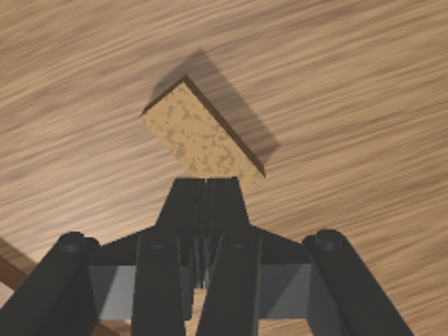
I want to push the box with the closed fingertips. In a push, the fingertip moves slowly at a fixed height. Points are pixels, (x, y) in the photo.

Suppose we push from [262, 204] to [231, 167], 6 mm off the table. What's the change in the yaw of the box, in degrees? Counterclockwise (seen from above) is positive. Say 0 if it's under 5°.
0
